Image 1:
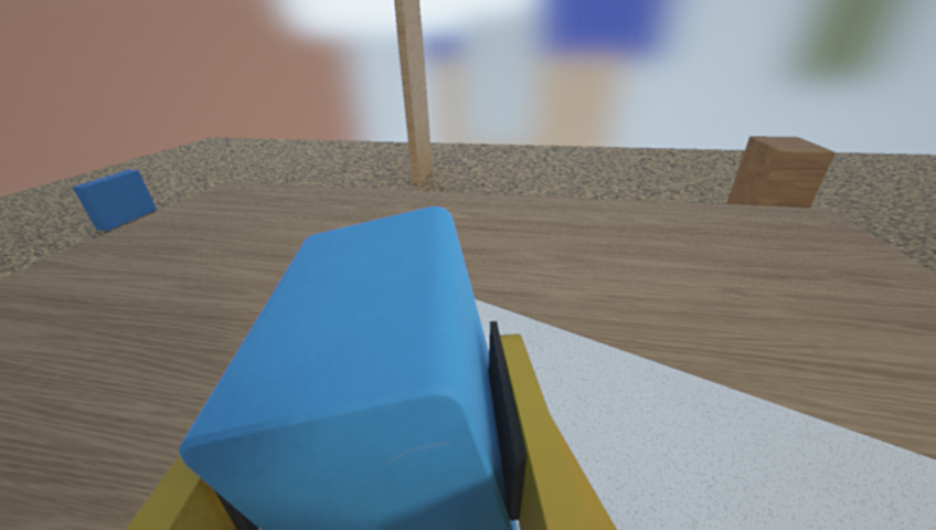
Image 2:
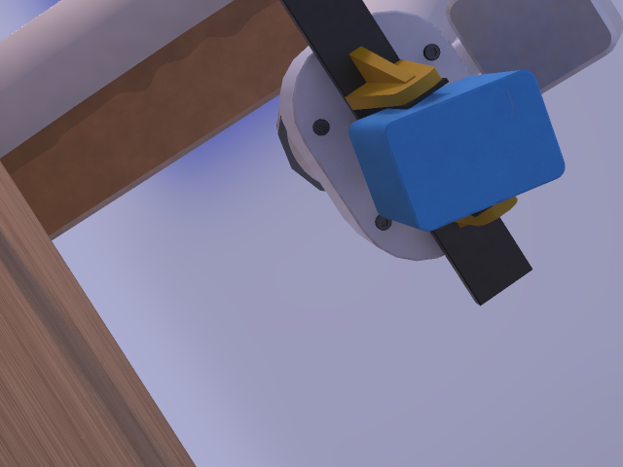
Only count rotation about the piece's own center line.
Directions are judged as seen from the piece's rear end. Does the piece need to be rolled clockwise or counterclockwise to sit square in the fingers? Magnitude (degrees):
Clockwise, 13°
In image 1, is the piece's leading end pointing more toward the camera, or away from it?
Away
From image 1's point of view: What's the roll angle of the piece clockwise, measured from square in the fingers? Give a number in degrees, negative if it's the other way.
-13
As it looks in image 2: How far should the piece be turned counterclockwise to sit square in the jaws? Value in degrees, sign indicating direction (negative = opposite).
13
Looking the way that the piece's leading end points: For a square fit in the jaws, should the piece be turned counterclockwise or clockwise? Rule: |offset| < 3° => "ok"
Clockwise
